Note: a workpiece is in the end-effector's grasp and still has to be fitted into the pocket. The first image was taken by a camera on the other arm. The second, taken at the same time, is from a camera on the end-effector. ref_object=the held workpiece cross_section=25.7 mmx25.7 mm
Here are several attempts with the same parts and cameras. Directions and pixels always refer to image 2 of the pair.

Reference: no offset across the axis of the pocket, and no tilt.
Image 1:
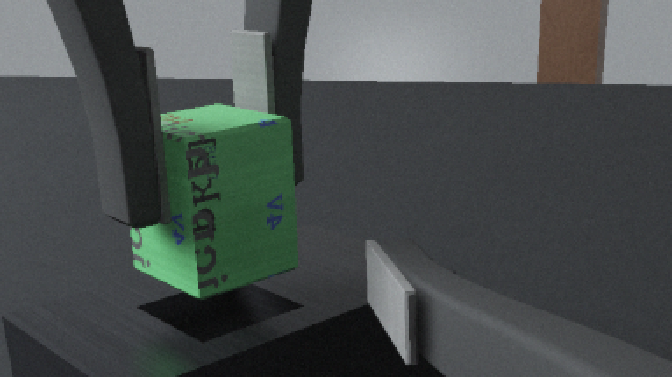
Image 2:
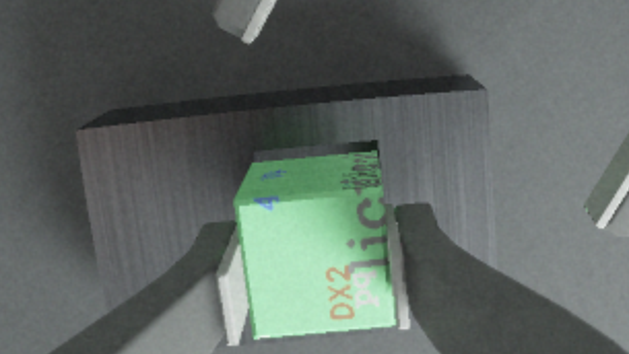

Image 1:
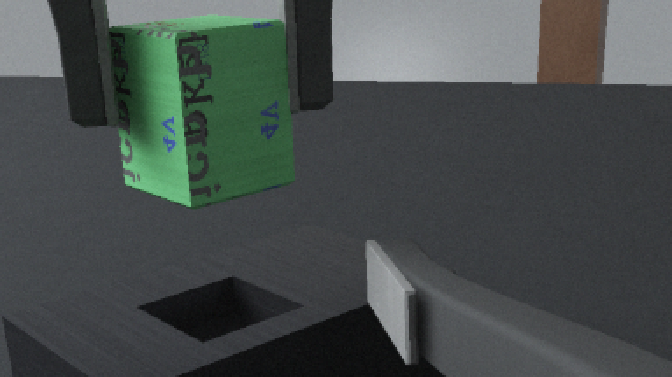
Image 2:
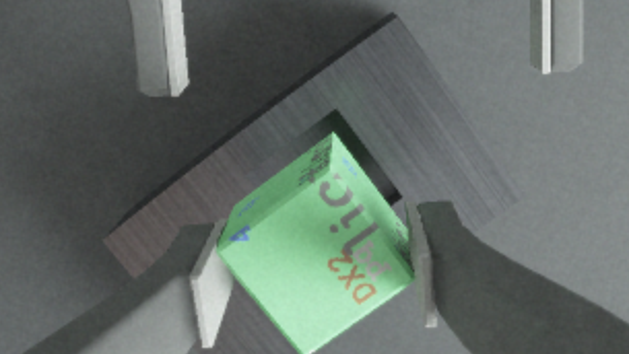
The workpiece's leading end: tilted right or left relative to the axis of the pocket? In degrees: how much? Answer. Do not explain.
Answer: 0 deg
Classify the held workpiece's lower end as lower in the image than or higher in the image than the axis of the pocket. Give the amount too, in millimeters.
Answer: 0.0 mm
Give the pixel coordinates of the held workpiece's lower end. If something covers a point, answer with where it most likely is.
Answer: (321, 216)
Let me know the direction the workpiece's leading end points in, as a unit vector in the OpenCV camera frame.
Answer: [-0.11, -0.30, 0.95]
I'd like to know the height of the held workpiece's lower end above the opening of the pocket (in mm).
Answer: 27.4

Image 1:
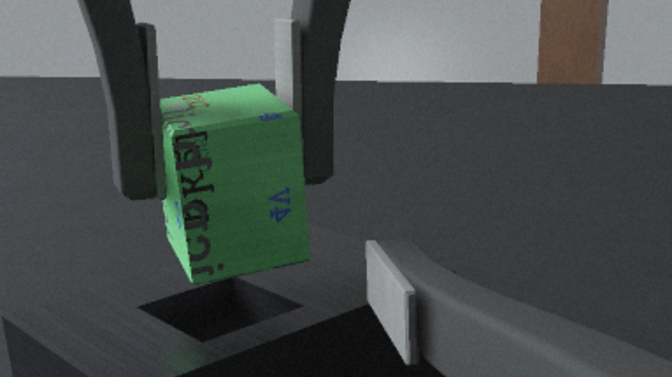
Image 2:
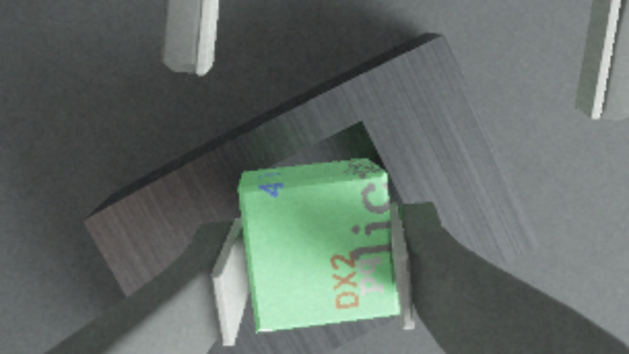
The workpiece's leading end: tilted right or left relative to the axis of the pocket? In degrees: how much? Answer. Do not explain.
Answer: 3 deg left
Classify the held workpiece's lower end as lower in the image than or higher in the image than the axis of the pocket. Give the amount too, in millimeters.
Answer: 2.6 mm lower
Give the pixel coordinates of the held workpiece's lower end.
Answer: (311, 225)
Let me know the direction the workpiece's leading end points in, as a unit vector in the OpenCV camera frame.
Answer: [-0.20, -0.18, 0.96]
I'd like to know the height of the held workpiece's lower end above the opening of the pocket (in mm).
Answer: 11.2

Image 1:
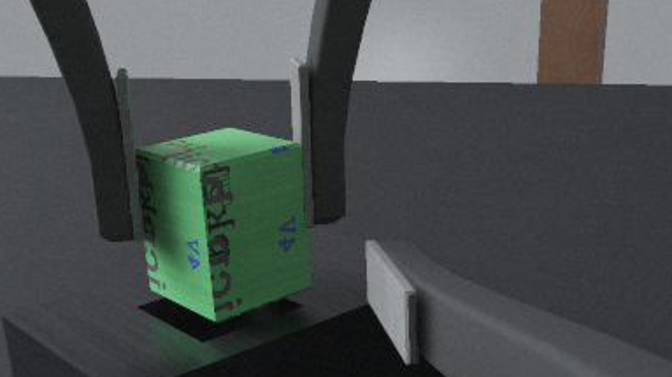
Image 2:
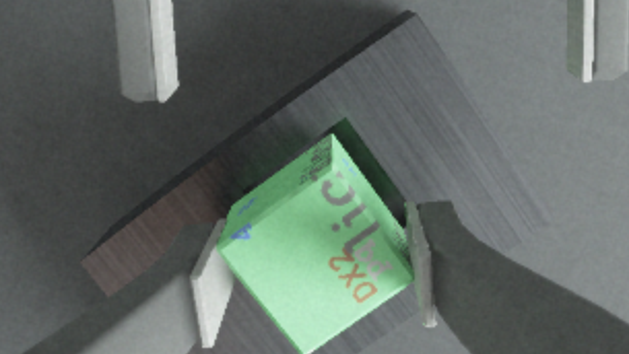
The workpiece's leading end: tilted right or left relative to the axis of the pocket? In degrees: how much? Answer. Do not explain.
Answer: 1 deg left
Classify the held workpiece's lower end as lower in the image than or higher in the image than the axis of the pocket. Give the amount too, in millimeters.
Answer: 2.0 mm lower
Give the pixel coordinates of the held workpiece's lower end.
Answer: (318, 217)
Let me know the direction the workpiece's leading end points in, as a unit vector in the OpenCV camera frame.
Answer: [-0.13, -0.29, 0.95]
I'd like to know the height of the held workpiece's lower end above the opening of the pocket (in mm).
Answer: 2.6

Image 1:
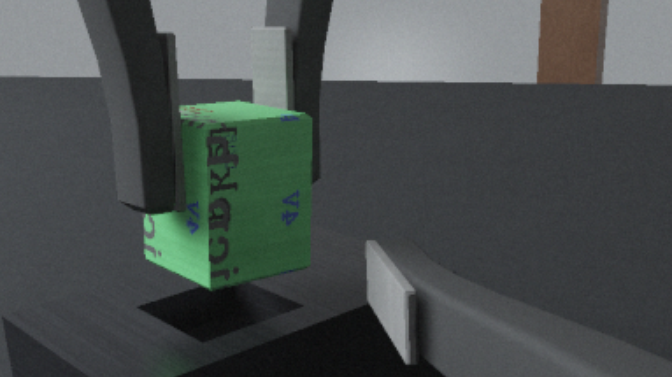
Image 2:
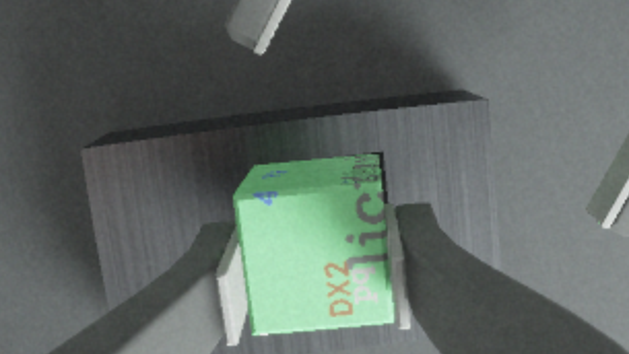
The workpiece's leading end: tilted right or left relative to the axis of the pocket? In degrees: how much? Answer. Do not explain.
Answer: 4 deg right
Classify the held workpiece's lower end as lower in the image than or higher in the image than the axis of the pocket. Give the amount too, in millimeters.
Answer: 2.1 mm higher
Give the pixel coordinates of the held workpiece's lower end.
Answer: (322, 219)
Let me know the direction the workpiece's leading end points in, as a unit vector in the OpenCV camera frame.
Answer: [-0.09, -0.26, 0.96]
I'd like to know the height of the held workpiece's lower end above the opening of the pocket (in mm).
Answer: 9.8
